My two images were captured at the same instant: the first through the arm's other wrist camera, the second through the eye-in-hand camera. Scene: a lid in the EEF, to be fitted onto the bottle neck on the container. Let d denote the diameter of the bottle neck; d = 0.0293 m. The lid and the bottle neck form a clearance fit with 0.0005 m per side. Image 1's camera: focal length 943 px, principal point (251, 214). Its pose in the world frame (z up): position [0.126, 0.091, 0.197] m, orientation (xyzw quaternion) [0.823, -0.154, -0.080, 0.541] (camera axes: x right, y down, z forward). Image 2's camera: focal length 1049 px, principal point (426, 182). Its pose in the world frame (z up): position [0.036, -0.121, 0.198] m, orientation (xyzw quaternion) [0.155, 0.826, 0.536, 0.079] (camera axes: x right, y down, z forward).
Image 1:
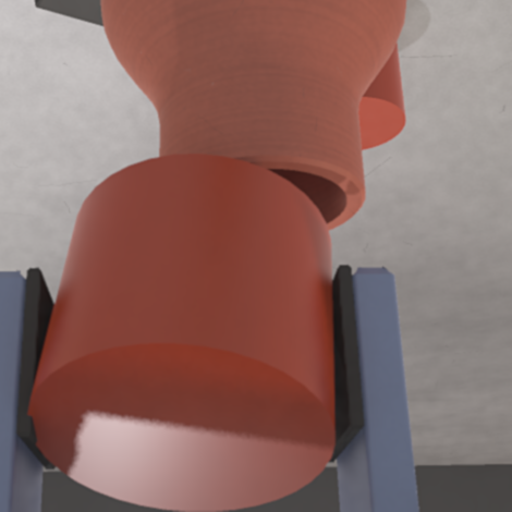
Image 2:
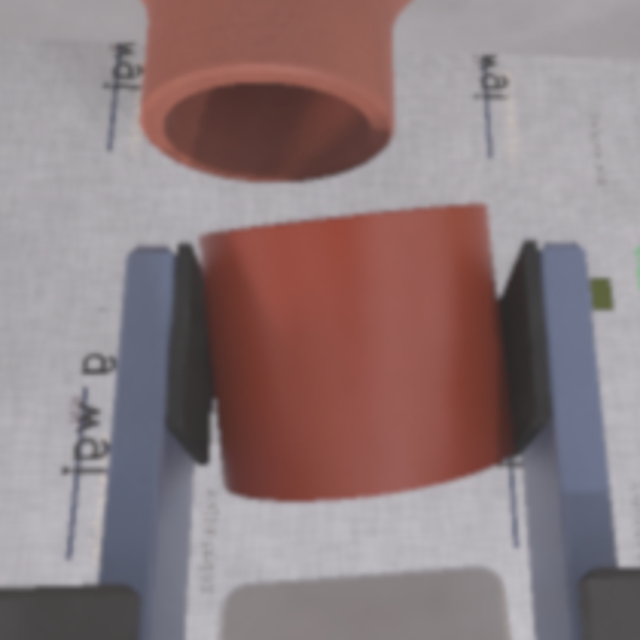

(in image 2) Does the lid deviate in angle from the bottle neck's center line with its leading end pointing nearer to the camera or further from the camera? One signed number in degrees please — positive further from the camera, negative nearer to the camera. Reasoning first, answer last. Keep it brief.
If it were straight, the lid would be seen about 68° from end-on
It's seen about 89° from end-on
Its tail end leans 89 - 68 = 21° further from the camera, so its leading end points nearer to the camera
Final answer: -21
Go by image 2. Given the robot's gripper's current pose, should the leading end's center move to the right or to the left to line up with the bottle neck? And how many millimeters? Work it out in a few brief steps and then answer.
Leading end at (344, 219), bottle neck at (269, 133)
Gap along the axis ≈ 8.6 mm
Pushed straight on, it lands at (344, 153)
Its miss has a component of 75.2 px to the right
Scale that way ≈ 8.49 px/mm
Offset = 75.2 / 8.49 = 8.9 mm
Final answer: 8.9 mm left
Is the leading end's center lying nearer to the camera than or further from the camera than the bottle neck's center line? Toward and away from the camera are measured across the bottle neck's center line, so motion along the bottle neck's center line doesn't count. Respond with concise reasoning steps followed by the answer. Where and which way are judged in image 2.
Image 2: leading end at (344, 219), bottle neck at (269, 133)
Image 1: leading end at (203, 248), bottle neck at (262, 206)
Let g be the gap along the axis, d the offset away from image 2's camera, and s the offset to the right in image 2
s ≈ 8.9 mm
In image 2 it looks 9.8 mm out along the axis: 0.89 g + 0.45 d - 0.02 s = 9.8
In image 1 it looks 5.3 mm out along the axis: 0.91 g - 0.41 d - 0.06 s = 5.3
Solving: g = 8.7 mm, d = 5.0 mm
Final answer: further
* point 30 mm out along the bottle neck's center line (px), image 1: (271, 418)
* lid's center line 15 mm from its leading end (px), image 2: (358, 346)
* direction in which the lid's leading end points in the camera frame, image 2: [-0.11, -0.99, 0.05]
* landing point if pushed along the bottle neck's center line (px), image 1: (202, 190)
